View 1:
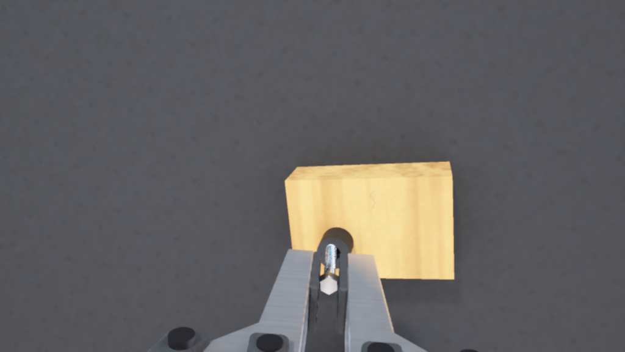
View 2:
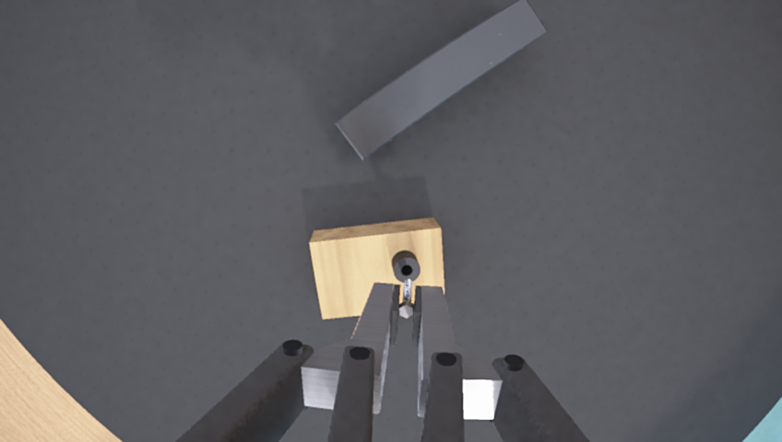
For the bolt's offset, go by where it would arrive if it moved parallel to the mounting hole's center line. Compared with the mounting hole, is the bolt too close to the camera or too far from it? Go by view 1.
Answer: Too close
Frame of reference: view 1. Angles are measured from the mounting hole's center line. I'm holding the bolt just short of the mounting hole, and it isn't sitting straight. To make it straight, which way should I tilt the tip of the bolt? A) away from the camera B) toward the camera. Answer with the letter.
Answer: B
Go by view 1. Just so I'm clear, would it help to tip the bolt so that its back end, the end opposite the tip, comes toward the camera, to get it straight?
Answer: No
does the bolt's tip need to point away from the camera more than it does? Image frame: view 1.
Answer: no
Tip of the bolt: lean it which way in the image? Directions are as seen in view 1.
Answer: Right
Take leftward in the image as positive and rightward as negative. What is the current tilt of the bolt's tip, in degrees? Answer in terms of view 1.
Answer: 7.8°
